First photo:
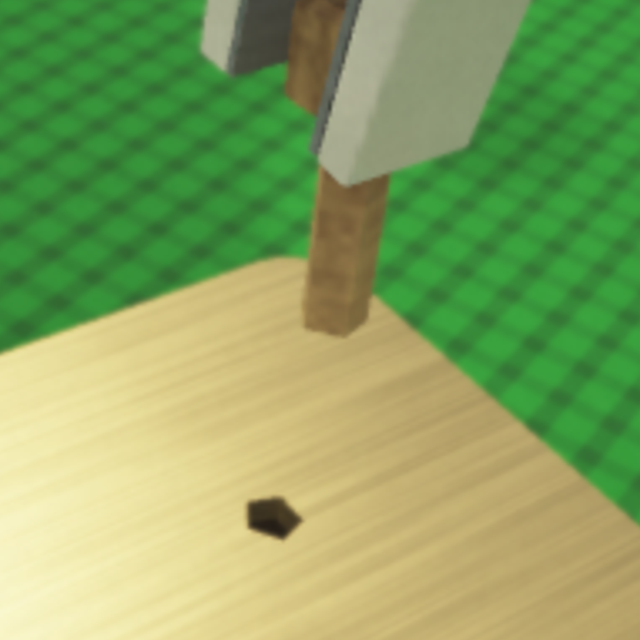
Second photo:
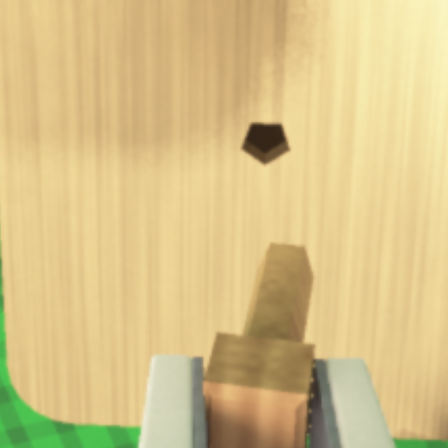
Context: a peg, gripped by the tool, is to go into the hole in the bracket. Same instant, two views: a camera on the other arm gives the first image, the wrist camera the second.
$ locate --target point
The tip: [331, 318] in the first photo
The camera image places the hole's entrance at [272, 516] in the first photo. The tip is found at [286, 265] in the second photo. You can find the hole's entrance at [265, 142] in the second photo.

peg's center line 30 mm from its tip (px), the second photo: [256, 416]
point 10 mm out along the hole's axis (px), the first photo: [286, 458]
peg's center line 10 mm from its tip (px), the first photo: [343, 233]
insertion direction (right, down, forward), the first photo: [-0.08, 0.69, 0.72]
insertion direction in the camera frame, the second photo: [0.07, -0.36, 0.93]
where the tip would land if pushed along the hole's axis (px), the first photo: [278, 532]
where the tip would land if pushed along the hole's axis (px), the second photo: [281, 148]
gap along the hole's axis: 33 mm
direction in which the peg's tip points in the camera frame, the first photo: [-0.02, 0.76, 0.65]

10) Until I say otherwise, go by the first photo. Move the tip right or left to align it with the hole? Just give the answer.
left

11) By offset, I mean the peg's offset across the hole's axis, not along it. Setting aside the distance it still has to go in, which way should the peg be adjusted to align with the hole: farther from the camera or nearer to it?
Farther
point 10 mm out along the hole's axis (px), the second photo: [266, 173]

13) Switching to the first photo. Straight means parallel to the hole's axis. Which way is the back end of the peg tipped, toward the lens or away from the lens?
Away from the lens

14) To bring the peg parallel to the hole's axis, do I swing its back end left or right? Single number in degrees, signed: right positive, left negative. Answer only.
+5

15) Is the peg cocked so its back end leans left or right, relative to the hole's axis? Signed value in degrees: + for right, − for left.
-5

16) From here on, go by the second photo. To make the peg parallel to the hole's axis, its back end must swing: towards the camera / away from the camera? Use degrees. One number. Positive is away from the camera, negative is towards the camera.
+1
